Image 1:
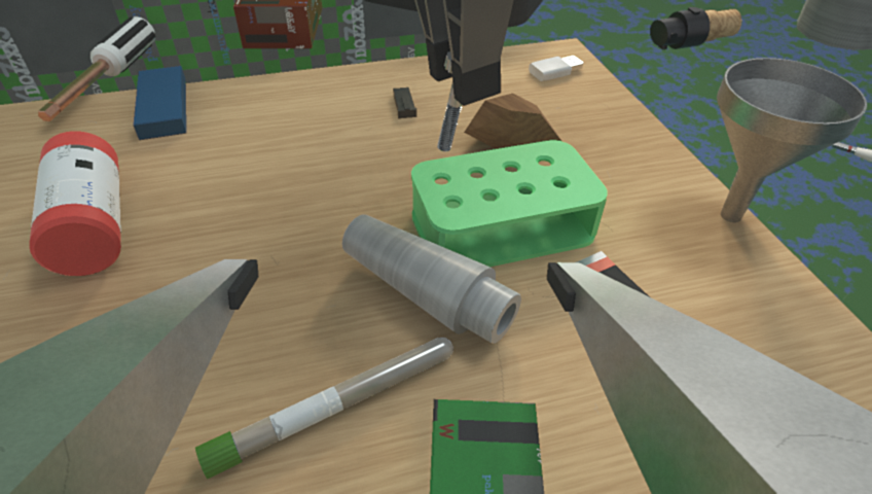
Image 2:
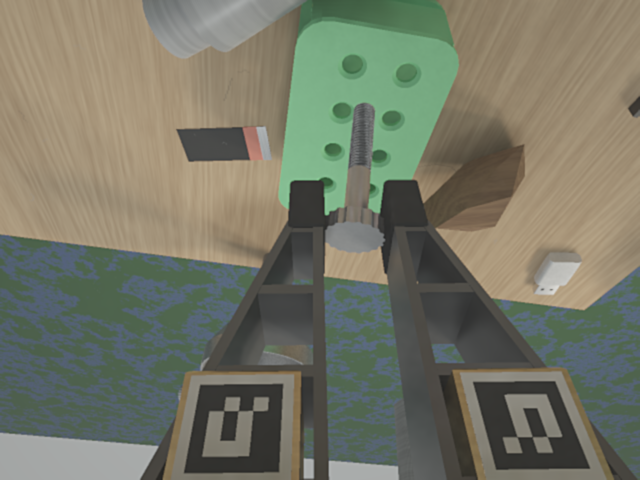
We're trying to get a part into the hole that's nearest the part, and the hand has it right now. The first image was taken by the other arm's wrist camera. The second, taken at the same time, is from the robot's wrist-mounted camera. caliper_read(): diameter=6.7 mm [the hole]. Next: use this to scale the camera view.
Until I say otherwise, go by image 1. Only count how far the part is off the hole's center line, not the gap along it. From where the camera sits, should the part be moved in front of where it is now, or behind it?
in front
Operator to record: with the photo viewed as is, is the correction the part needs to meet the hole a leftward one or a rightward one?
Rightward
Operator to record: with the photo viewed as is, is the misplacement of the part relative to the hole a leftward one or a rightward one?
Leftward
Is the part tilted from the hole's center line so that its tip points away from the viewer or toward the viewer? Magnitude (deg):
Toward, 1°
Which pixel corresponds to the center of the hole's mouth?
[452, 201]
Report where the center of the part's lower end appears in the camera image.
[443, 148]
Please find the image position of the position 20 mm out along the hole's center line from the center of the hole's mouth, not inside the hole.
[454, 165]
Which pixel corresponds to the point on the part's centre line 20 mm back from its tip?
[454, 106]
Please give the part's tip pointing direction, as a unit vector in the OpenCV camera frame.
[-0.19, 0.70, 0.69]
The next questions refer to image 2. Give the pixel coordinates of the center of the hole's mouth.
[352, 66]
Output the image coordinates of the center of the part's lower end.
[364, 110]
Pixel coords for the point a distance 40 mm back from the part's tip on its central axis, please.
[353, 237]
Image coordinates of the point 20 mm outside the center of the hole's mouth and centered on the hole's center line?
[352, 104]
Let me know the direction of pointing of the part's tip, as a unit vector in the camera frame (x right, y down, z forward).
[0.11, -0.87, 0.49]
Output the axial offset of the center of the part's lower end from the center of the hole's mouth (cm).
2.82 cm
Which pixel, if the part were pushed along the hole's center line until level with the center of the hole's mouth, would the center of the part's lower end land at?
[362, 55]
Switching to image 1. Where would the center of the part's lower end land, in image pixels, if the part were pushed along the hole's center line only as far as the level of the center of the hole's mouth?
[442, 200]
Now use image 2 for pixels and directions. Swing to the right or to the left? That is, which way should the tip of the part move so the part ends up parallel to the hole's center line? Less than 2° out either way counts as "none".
Left
